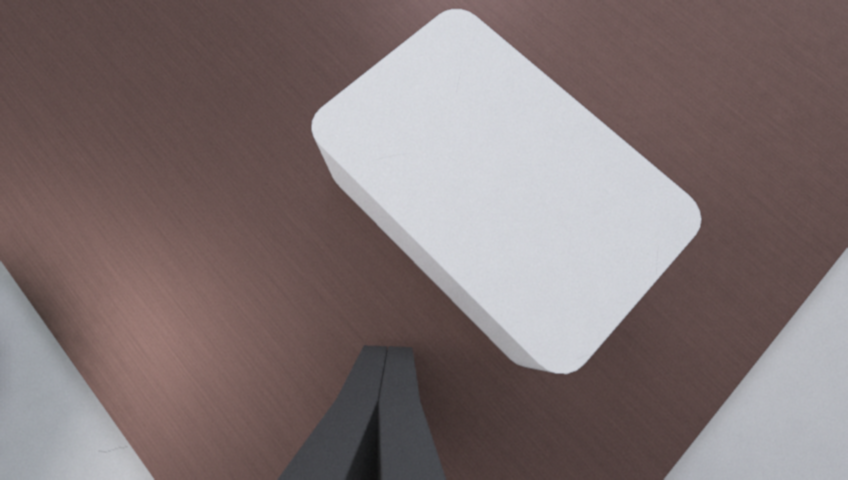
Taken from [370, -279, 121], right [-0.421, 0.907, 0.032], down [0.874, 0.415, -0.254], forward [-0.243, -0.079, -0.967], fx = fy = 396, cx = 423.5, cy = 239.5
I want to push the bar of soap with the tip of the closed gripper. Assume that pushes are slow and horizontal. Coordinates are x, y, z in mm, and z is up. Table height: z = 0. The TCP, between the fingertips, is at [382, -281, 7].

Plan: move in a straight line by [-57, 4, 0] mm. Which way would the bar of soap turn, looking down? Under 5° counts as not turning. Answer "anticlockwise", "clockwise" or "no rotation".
no rotation

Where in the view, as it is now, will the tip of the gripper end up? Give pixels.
[479, 210]

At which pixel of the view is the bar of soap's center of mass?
[493, 188]
